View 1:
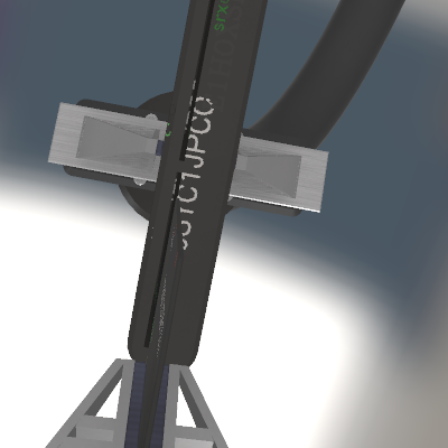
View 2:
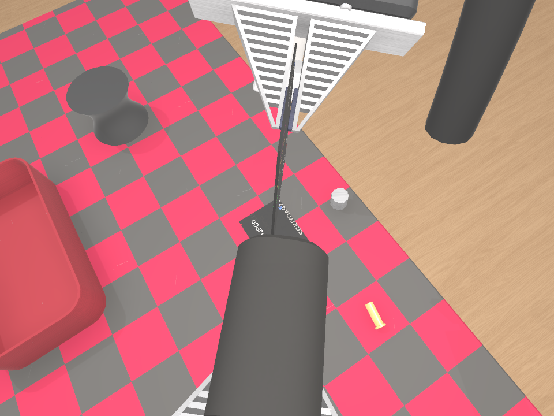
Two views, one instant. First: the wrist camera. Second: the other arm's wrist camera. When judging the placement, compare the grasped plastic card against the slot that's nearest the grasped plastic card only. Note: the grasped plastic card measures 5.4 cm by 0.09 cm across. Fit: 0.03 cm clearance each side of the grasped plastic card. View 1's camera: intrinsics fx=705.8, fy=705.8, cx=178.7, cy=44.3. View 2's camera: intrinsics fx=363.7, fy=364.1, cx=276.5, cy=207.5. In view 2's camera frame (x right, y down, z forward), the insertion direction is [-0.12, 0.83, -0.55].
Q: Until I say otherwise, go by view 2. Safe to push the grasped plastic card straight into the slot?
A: Not yet. Swing the grasped plastic card's tail end 13 deg toward the viewer, pivoting on its tip. Then slide it straight in.
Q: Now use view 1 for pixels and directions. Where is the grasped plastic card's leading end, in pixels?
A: (158, 302)
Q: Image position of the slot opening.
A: (162, 261)
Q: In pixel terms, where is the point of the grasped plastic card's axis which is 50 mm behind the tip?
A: (152, 367)
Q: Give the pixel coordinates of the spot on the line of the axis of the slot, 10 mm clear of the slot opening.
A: (161, 275)
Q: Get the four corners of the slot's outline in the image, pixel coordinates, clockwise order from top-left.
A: (176, 174), (181, 175), (149, 345), (144, 344)
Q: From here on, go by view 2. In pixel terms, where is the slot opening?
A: (262, 288)
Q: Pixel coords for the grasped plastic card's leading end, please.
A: (273, 216)
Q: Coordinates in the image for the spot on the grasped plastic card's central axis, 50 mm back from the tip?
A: (285, 136)
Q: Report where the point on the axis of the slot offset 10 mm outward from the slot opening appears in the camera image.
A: (267, 258)
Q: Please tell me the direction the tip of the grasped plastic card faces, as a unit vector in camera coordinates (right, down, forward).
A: [-0.09, 0.68, -0.72]
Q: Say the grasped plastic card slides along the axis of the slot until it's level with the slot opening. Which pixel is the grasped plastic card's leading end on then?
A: (262, 288)
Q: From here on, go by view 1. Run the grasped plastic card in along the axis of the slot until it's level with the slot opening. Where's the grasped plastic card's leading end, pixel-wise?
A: (162, 261)
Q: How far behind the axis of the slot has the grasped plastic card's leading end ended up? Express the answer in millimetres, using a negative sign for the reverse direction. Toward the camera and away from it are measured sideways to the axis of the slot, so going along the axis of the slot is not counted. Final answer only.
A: 0
